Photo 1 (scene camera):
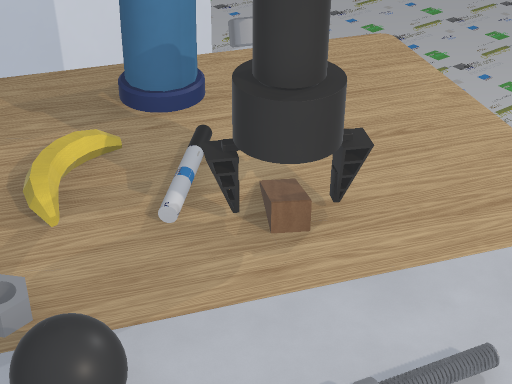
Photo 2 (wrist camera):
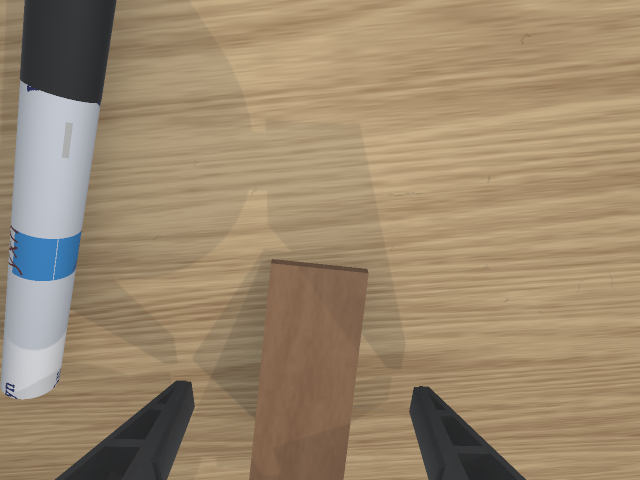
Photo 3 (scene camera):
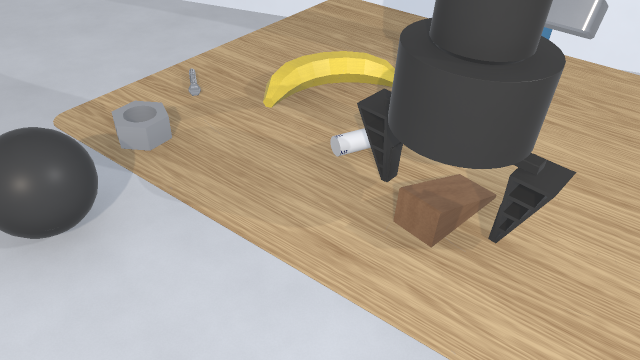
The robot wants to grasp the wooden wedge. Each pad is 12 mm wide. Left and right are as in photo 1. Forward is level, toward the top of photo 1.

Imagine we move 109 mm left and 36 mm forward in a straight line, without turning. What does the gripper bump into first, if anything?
The wooden wedge
